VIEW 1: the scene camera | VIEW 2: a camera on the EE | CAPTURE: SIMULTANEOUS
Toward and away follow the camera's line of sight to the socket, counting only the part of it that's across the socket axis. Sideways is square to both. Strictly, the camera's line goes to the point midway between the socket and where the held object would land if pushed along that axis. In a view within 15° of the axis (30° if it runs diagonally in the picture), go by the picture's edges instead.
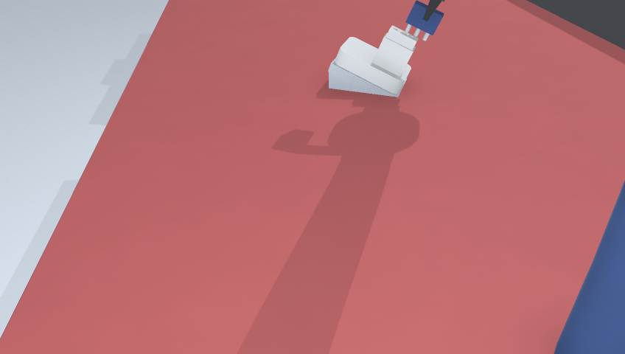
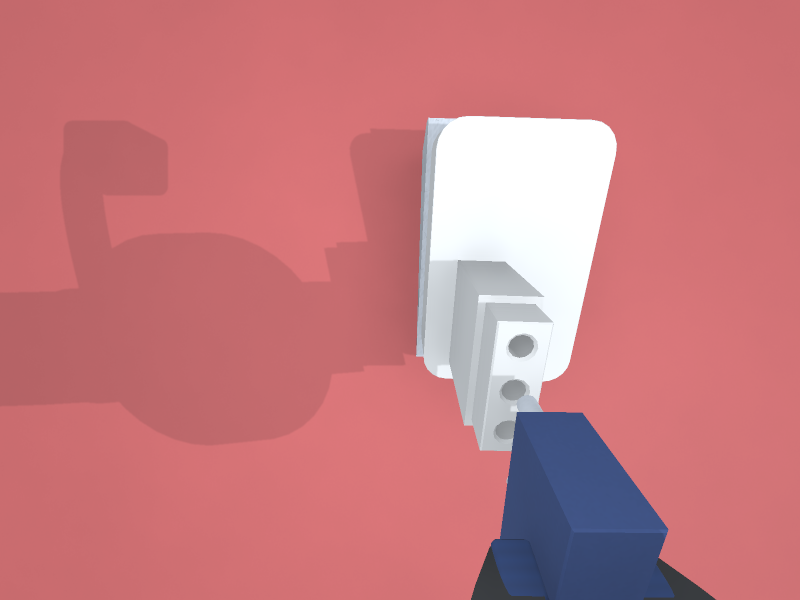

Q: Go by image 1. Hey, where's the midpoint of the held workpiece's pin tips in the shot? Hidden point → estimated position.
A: (415,35)
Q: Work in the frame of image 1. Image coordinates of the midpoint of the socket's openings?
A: (404,33)
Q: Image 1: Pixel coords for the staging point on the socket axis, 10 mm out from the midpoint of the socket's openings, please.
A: (408,25)
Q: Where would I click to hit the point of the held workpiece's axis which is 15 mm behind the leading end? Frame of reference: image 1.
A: (421,24)
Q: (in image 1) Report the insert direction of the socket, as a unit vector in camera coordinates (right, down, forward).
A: [-0.32, 0.69, 0.65]
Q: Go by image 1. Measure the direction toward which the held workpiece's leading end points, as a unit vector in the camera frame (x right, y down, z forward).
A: [-0.32, 0.69, 0.65]
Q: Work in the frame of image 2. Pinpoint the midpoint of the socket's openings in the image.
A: (514,392)
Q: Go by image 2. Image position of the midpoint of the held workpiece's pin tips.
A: (520,444)
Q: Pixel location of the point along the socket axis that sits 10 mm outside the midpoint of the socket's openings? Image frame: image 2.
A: (528,419)
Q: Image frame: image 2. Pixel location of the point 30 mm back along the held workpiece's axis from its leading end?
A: (576,573)
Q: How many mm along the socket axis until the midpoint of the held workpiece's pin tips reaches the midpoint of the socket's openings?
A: 2.5 mm
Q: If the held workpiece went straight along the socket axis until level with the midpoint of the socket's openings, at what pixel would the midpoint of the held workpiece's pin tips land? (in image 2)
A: (517,437)
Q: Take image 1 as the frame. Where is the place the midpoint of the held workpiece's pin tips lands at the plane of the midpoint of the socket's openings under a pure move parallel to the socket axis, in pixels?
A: (414,37)
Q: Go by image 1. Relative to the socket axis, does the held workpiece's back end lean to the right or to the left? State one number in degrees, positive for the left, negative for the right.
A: 0.0
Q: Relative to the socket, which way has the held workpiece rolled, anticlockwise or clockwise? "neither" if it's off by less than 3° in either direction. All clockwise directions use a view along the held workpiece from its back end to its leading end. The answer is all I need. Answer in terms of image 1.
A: neither
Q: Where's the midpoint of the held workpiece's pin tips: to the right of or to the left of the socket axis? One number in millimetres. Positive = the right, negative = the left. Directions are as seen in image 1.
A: 13.5
